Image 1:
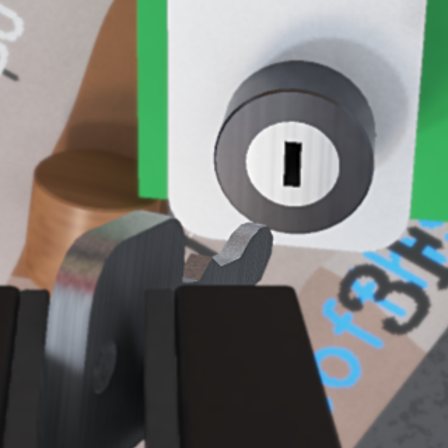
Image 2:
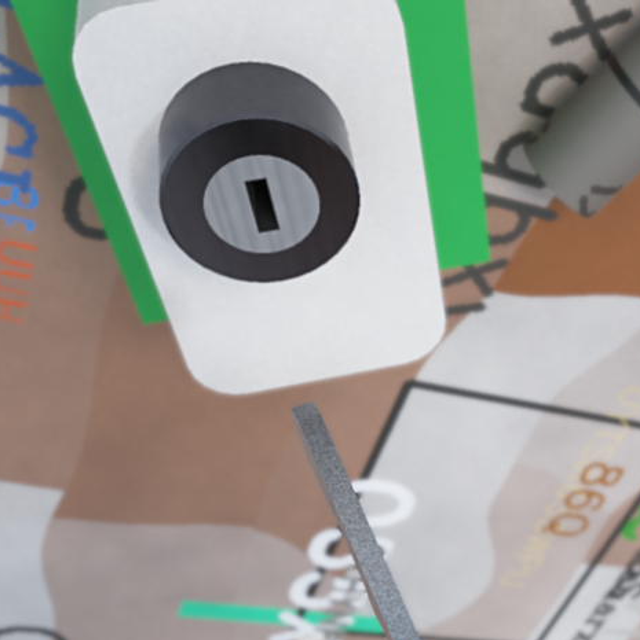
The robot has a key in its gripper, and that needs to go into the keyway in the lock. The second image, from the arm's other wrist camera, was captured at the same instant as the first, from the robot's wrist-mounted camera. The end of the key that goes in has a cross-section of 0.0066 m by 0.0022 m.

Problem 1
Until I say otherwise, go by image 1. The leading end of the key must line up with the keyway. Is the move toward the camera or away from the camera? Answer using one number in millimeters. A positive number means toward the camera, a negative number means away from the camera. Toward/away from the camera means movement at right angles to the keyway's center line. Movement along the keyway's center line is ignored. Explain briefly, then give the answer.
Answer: Image 1: tip at (263, 243), keyway at (292, 164)
Image 2: tip at (302, 410), keyway at (262, 205)
Let g be the gap along the axis, d the offset away from image 1's camera, and s the offset to the right in image 1
s ≈ -1.6 mm
In image 1 it looks 9.3 mm out along the axis: 0.42 g + 0.91 d + 0.01 s = 9.3
In image 2 it looks 19.4 mm out along the axis: 0.55 g - 0.84 d - 0.01 s = 19.4
Solving: g = 29.8 mm, d = -3.5 mm
So: -3.5
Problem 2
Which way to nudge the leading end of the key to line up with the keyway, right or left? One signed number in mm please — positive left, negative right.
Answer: -1.6
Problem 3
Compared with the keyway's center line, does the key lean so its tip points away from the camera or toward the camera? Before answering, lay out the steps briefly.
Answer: Tip at (263, 243)
30 mm back along its center line: (162, 310)
If it were straight, that would be at (228, 408)
The difference has a component of 68.1 px toward the camera
At about 9.56 px/mm, that's 68.1 / 9.56 = 7.1 mm
Its back end leans asin(7.1 / 30) = 14° that way, so its tip points away from the camera
So: Away
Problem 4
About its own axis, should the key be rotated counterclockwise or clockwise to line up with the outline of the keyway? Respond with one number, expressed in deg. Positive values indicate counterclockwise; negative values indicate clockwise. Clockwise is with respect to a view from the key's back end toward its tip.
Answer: 2
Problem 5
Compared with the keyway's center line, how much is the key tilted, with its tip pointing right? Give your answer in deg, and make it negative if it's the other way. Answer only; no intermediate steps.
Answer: 14
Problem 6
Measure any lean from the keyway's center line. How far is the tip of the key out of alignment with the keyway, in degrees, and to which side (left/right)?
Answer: 14 degrees, right
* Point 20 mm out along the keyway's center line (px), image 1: (279, 233)
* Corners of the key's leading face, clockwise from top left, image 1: (255, 233), (273, 236), (271, 254), (253, 250)
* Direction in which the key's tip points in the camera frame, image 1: [0.40, -0.05, 0.92]
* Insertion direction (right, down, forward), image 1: [0.20, -0.34, 0.92]
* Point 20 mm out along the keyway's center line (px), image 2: (275, 318)
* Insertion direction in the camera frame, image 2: [-0.21, -0.73, 0.65]
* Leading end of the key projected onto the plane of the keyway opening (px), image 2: (279, 232)
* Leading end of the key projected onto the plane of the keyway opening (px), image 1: (285, 138)
